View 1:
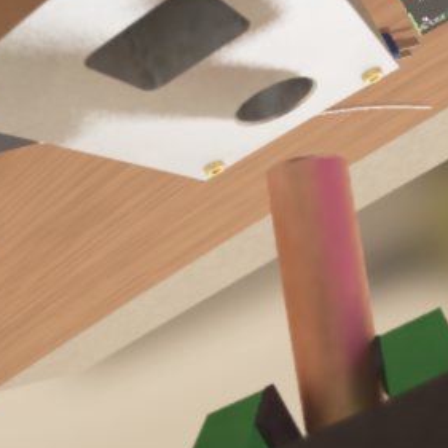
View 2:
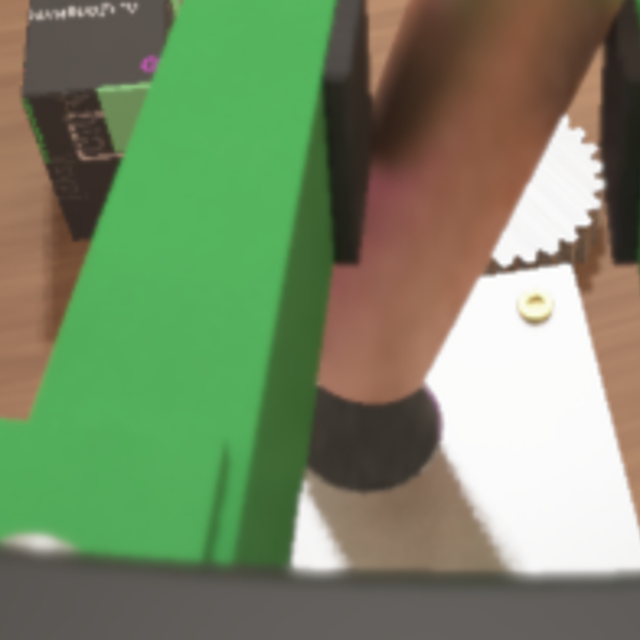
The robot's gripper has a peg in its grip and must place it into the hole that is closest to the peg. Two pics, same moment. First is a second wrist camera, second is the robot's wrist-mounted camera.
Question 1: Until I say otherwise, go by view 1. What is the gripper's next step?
Tilt the peg's back end 17° right and 3° closer to the camera, pivoting on its tip. Move the peg 4 mm closer to the camera. Then guide it straight in.
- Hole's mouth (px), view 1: [276, 102]
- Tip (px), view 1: [306, 164]
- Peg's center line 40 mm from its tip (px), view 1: [337, 365]
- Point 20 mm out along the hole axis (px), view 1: [319, 190]
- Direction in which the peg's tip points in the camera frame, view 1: [-0.16, -0.99, 0.07]
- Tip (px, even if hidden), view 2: [362, 343]
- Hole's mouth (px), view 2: [367, 425]
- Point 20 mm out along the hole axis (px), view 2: [353, 340]
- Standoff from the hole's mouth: 13 mm
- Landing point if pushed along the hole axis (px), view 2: [371, 398]
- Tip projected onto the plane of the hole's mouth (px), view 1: [278, 108]

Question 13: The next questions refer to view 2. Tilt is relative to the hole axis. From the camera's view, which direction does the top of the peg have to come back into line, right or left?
Left

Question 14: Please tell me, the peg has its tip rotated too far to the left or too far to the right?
Too far to the left.
